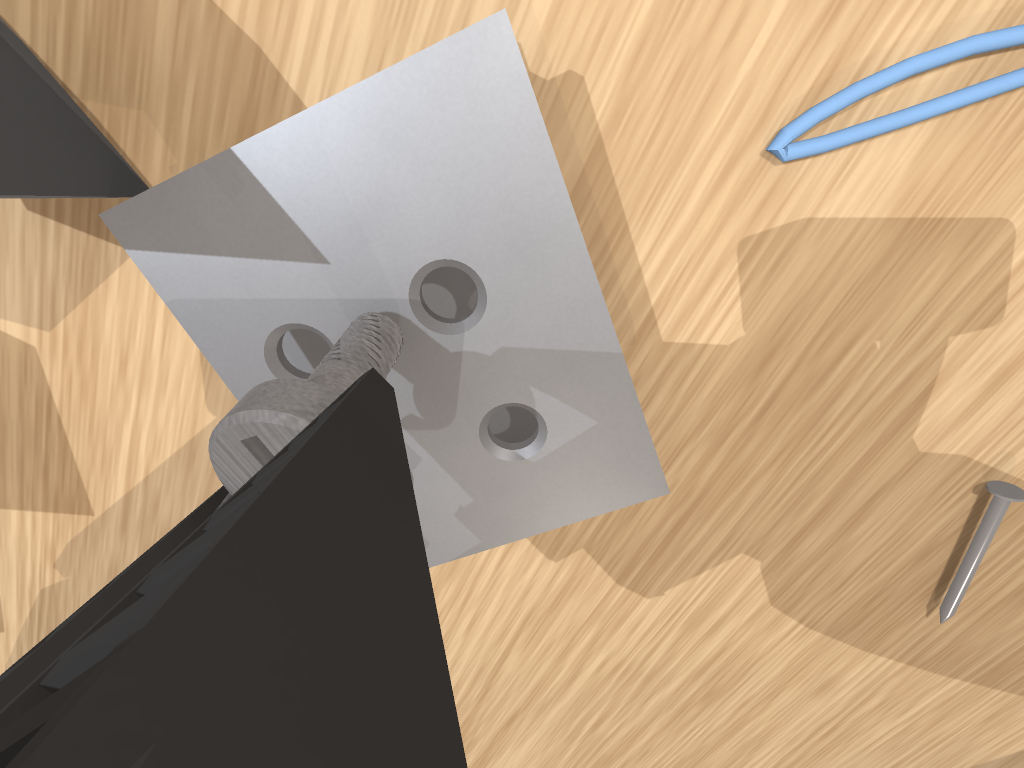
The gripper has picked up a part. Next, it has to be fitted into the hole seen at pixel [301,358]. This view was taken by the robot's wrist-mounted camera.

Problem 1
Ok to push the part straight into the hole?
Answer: Not yet. Swing the part's rear end 5.8° to the right and 6.9° toward the top of the picture, pivoting on its tip. Move the part 18.6 mm to the left and 6.4 mm toward the bottom of the picture. Then push it straight in.

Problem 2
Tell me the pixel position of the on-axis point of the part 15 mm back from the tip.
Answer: [352, 373]

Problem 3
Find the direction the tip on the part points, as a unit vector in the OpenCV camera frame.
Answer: [0.10, -0.55, 0.83]

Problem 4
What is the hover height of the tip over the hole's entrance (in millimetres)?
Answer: 2.7 mm

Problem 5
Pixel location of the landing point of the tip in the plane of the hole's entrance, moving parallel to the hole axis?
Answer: [380, 331]

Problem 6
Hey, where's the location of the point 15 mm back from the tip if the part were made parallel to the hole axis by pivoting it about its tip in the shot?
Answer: [359, 365]

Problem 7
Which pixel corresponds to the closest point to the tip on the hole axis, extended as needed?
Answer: [297, 363]
